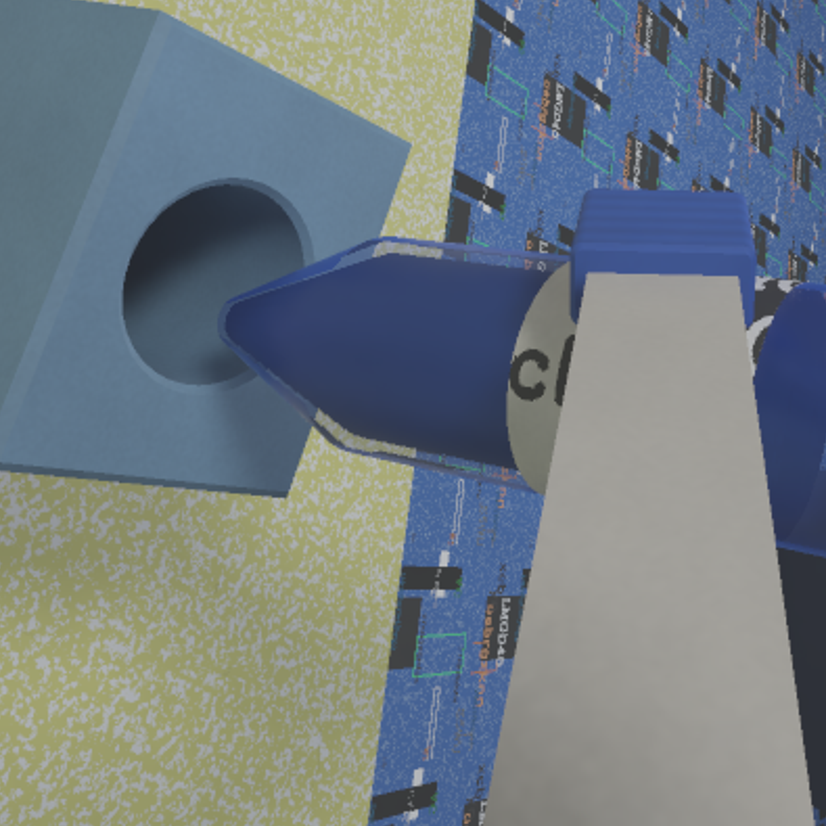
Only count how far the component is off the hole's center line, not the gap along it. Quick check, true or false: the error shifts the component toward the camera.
True
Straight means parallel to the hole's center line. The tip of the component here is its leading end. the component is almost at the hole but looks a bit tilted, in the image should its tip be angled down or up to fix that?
its tip should be angled up.
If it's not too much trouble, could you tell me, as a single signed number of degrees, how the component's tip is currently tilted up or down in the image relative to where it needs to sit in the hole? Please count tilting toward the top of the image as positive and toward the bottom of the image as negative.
-7°
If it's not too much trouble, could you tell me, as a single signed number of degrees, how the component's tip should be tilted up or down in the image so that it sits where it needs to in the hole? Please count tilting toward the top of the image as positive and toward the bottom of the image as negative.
+7°
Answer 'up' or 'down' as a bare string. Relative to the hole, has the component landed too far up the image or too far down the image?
down
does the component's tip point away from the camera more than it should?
no
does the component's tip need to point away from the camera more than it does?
yes
